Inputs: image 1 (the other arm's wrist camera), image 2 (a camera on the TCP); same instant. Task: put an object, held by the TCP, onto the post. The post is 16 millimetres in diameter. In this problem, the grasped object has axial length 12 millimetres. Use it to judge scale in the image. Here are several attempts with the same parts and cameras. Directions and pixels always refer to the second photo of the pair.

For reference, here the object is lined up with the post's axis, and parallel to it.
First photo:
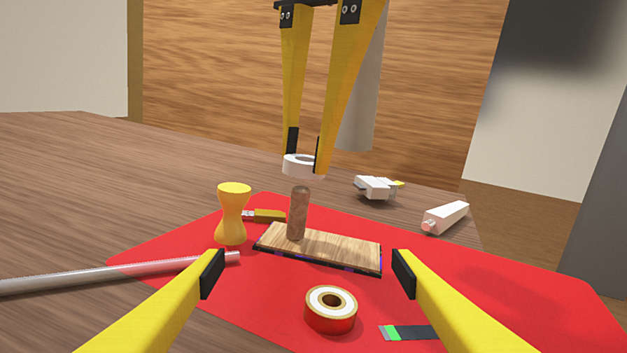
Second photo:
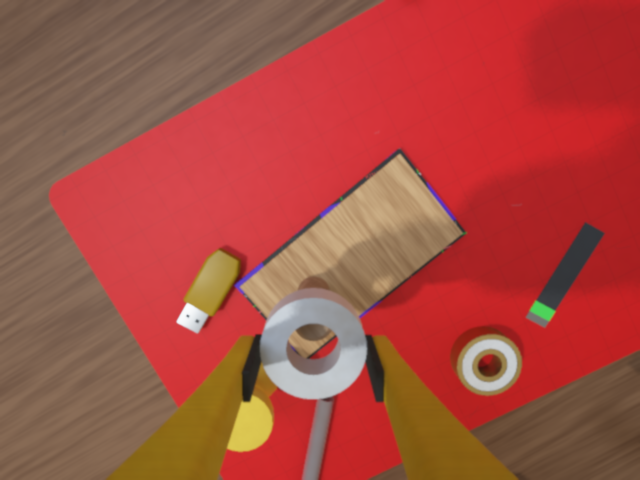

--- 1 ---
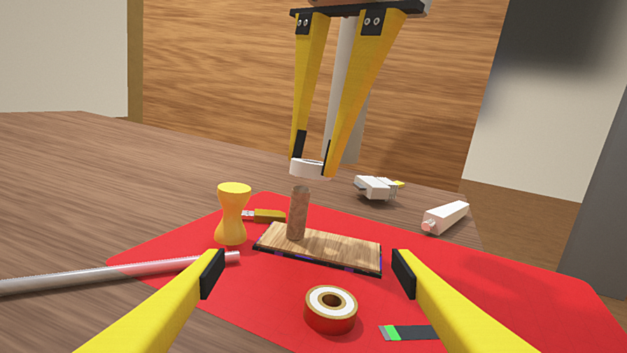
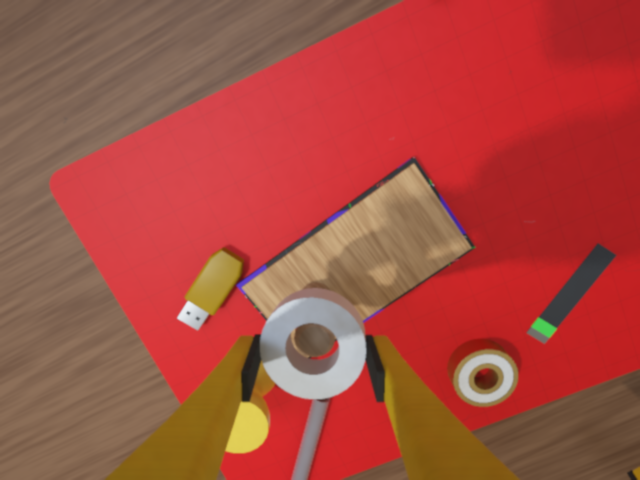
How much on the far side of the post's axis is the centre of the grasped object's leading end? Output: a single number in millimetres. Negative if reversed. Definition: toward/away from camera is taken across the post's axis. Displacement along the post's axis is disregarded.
-7.2
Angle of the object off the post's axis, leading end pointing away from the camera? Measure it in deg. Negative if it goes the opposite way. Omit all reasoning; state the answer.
+5.9

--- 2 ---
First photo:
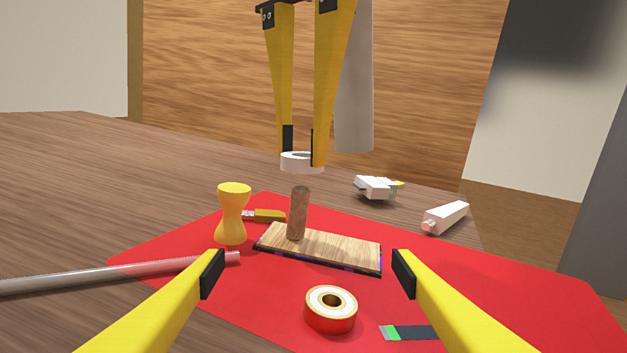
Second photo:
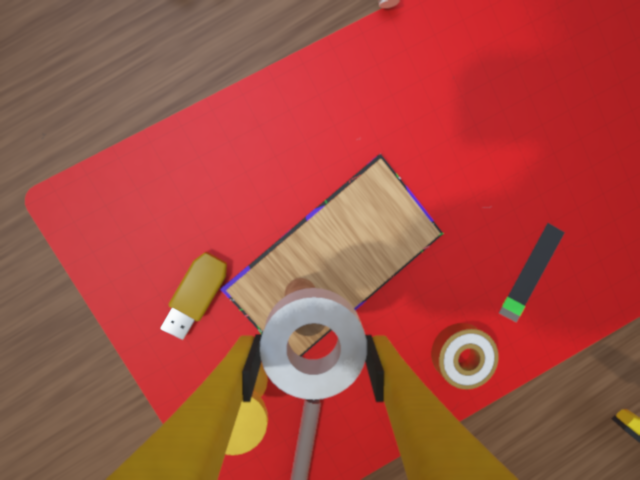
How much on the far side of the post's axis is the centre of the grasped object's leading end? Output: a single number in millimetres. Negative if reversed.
+1.9
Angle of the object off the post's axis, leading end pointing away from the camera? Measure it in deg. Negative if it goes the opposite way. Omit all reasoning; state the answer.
-1.3
